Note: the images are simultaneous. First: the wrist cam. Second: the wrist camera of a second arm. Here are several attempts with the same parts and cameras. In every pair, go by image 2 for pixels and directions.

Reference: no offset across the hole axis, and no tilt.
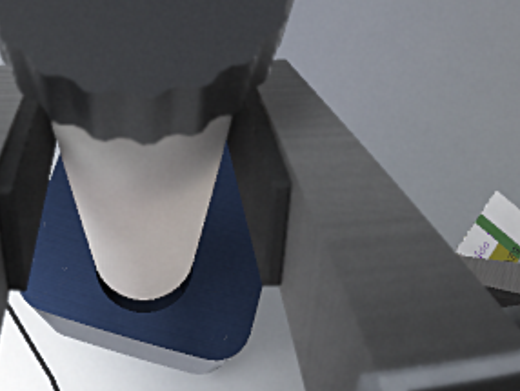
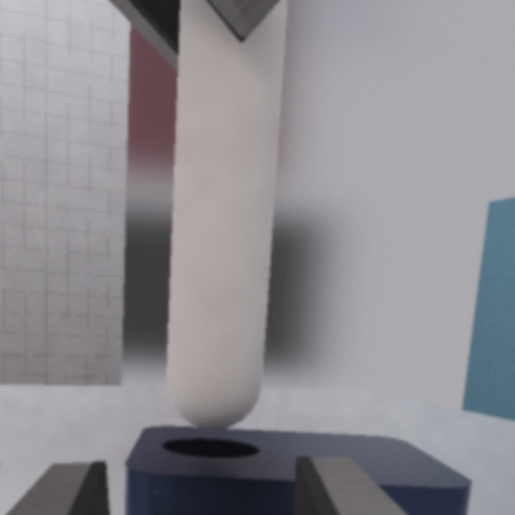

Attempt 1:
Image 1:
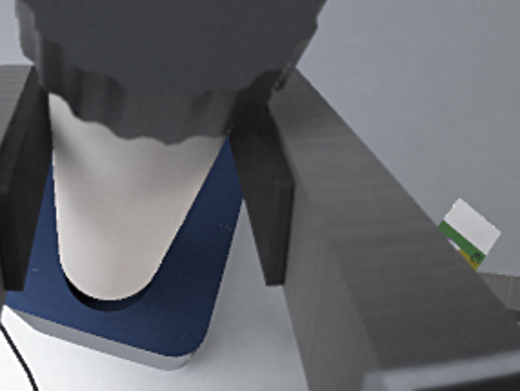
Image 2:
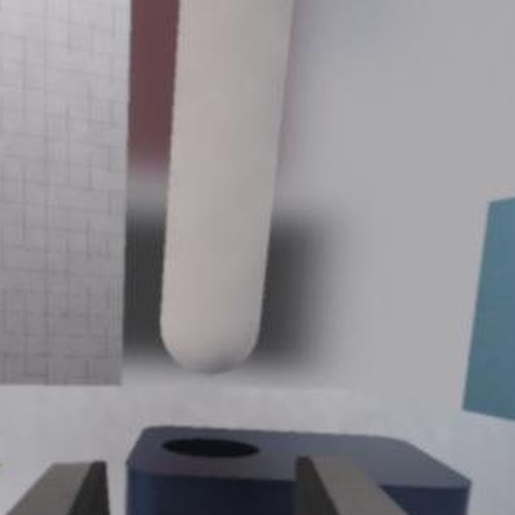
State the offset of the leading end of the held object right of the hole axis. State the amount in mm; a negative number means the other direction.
-2

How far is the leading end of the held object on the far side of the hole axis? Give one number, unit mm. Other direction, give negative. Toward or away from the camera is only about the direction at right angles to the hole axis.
-2

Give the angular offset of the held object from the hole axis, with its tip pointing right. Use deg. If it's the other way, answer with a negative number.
-2

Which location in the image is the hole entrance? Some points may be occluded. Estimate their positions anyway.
(210, 447)

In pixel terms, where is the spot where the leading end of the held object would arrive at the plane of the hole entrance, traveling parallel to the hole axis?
(202, 448)

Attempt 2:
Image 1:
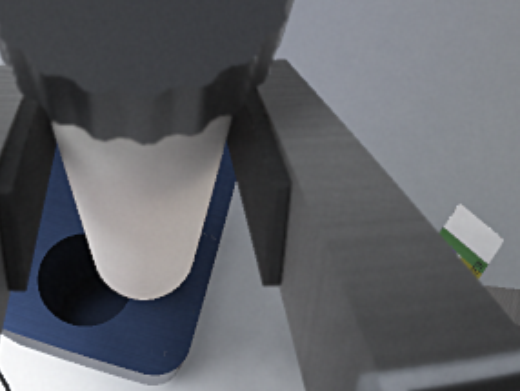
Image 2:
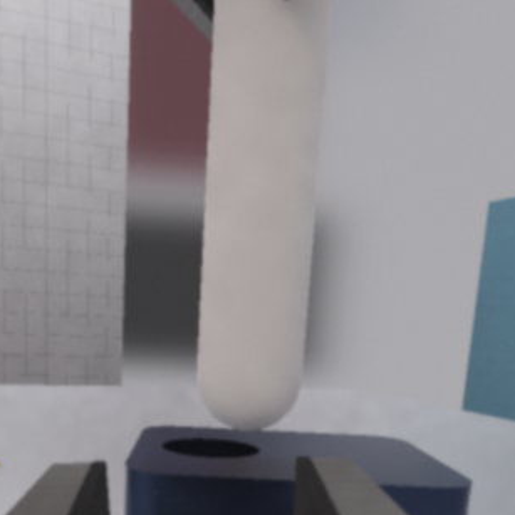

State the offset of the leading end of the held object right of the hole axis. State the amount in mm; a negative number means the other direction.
+9

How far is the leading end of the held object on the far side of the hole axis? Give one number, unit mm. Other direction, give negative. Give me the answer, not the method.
-14

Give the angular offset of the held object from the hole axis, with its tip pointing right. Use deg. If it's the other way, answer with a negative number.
0

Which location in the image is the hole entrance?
(210, 447)

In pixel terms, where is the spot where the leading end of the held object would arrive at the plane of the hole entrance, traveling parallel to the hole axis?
(243, 460)

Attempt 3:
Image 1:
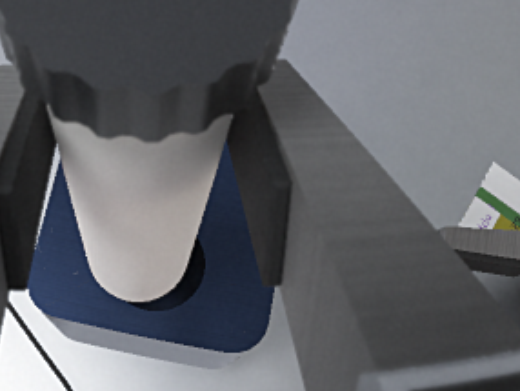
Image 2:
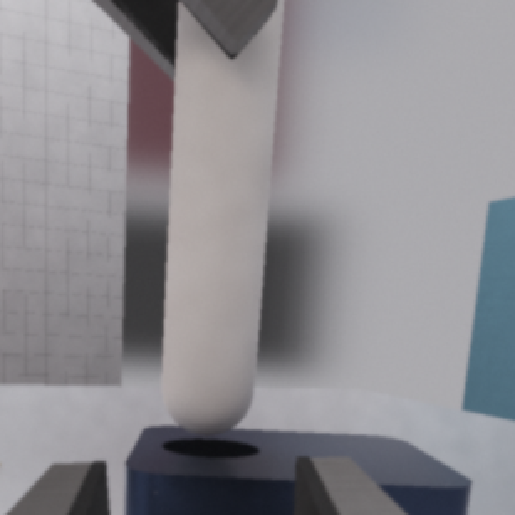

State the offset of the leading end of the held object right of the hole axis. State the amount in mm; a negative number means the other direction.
-2

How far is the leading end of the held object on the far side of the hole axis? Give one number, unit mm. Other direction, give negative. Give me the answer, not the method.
+5

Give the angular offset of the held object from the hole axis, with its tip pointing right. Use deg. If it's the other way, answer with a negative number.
-1

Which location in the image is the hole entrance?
(210, 447)

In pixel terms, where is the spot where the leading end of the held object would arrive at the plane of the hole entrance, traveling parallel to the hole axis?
(204, 443)

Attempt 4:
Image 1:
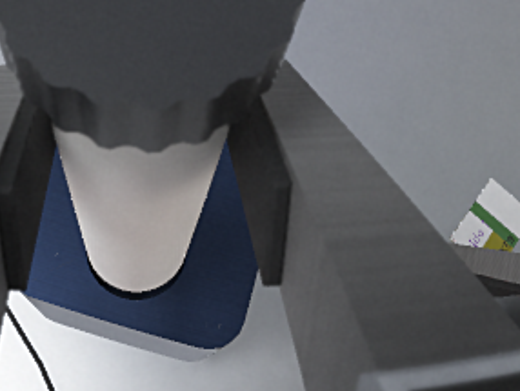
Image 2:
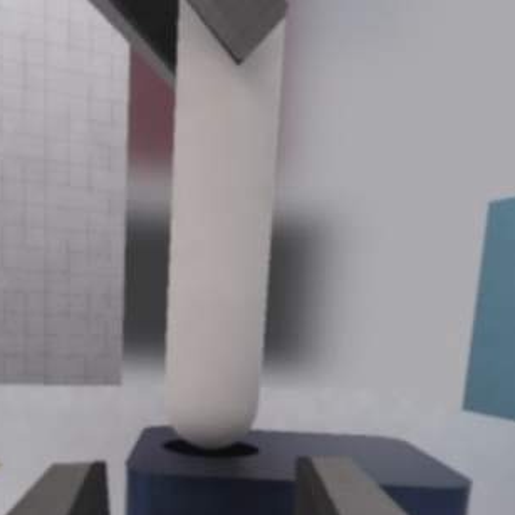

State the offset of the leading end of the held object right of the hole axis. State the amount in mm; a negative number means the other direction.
0

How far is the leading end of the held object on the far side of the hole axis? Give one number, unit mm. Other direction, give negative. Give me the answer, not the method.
0

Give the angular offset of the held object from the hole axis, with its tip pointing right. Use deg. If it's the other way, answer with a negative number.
0

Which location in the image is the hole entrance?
(210, 447)

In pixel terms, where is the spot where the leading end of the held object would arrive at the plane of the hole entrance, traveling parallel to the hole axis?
(209, 447)

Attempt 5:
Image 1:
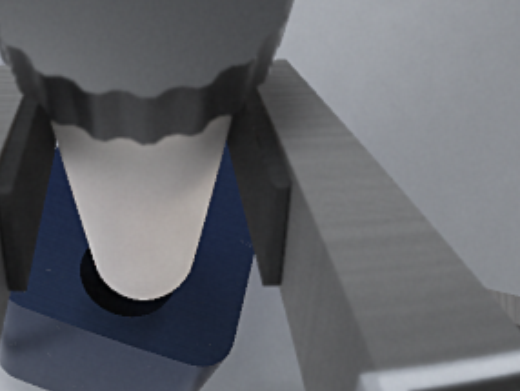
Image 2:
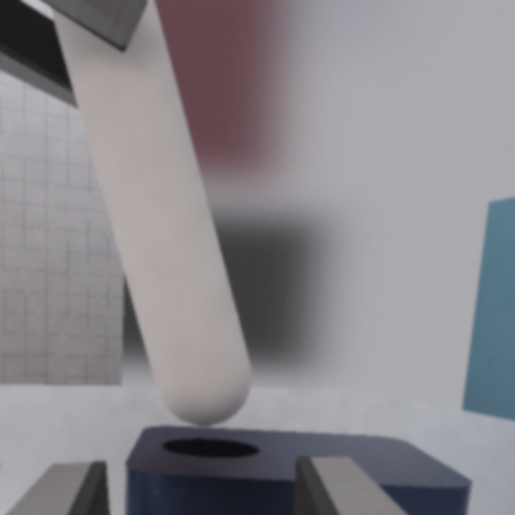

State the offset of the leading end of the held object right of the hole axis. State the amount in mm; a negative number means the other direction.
+1

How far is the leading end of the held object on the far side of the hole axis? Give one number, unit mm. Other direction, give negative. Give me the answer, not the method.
-3

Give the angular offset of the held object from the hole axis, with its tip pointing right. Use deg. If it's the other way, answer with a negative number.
+18

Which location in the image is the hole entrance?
(210, 447)

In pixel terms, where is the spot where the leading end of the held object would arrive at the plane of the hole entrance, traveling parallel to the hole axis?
(215, 449)
